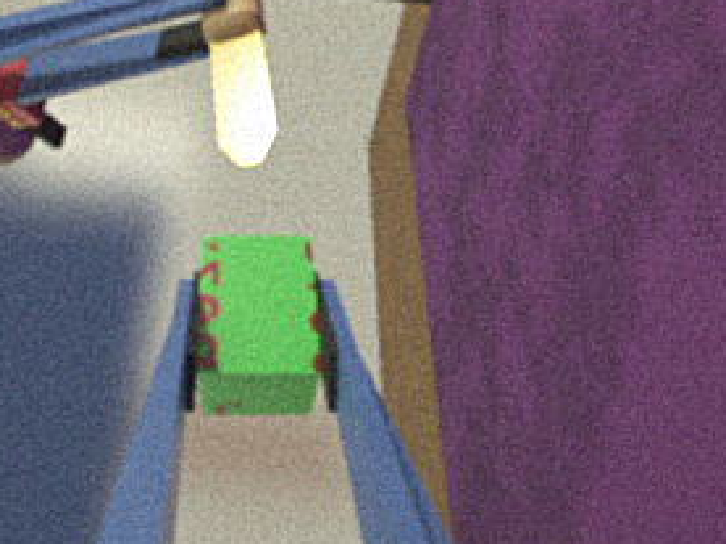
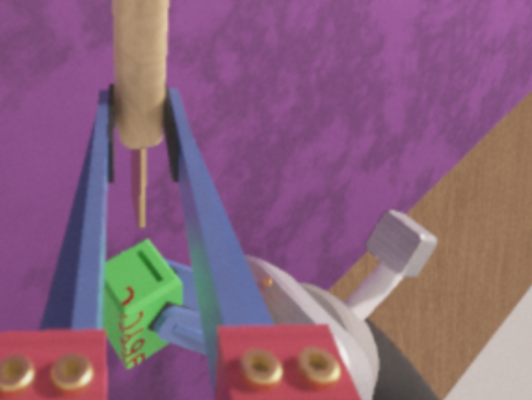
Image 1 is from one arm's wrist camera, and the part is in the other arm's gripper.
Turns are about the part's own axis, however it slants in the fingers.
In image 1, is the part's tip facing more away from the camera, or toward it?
toward

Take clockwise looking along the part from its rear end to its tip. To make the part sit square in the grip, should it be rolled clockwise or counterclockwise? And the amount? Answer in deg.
clockwise, 12°
